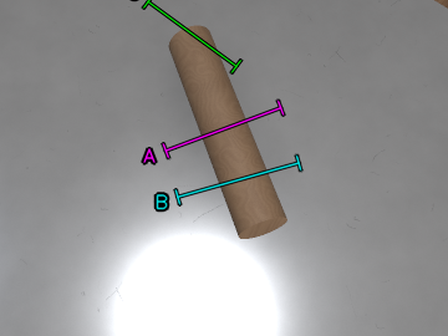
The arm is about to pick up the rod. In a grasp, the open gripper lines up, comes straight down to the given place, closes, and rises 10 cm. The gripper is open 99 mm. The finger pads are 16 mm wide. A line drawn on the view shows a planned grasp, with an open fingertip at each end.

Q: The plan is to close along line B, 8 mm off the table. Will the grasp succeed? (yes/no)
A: yes
